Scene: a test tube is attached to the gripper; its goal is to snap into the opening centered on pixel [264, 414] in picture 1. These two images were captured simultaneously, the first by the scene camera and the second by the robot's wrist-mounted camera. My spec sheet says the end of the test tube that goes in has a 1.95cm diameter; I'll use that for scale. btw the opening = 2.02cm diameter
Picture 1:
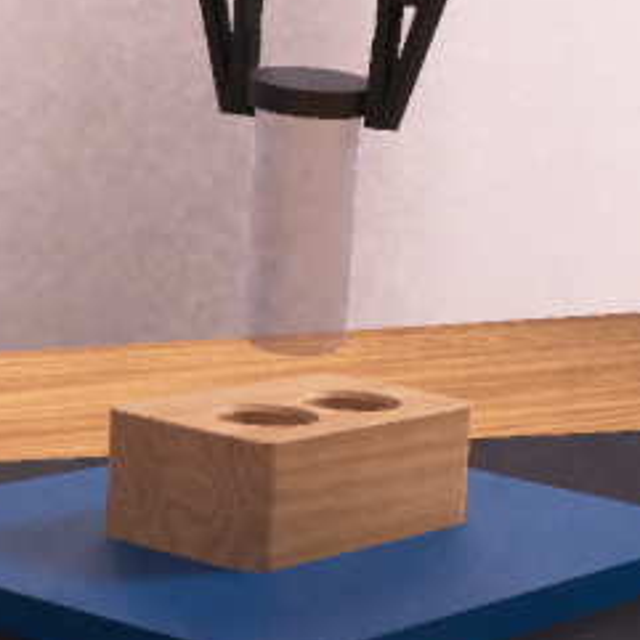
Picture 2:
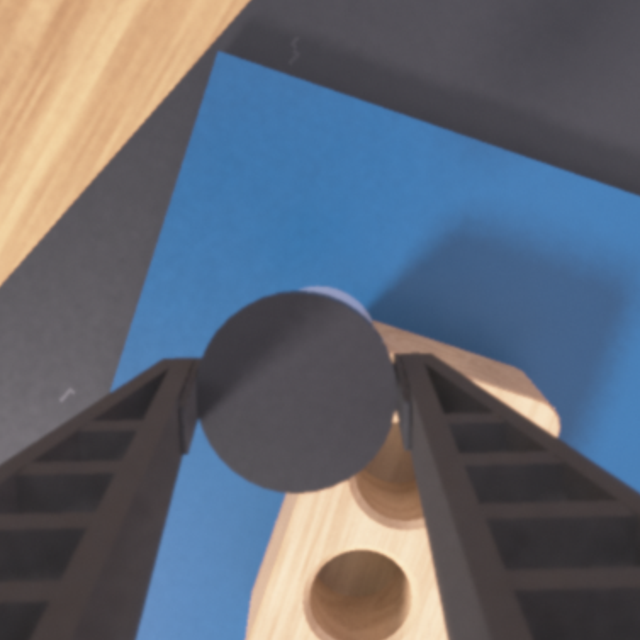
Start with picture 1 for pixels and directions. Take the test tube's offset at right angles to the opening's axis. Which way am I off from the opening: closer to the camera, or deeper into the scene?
Closer to the camera.
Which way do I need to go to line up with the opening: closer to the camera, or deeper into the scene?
Deeper into the scene.
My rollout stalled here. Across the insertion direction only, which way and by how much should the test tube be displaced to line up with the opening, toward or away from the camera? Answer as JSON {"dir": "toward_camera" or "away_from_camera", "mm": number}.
{"dir": "away_from_camera", "mm": 34.2}
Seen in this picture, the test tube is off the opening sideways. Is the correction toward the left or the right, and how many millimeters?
Toward the left, 4.9 mm
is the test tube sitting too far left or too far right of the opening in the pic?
too far right
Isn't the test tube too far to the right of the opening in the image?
Yes
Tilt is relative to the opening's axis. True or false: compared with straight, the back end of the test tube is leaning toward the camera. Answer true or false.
true
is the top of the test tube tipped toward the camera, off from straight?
yes
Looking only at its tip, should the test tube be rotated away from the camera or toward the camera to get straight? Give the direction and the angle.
Toward the camera, 7°
